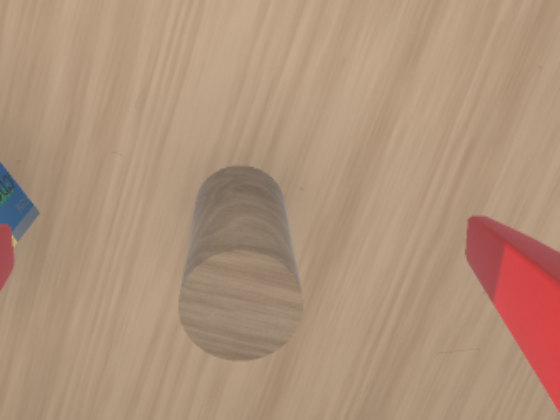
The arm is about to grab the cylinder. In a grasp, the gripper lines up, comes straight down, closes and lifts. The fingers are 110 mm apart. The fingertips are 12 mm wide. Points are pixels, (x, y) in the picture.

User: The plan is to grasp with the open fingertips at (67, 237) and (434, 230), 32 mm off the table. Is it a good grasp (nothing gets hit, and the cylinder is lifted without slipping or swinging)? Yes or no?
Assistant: Yes
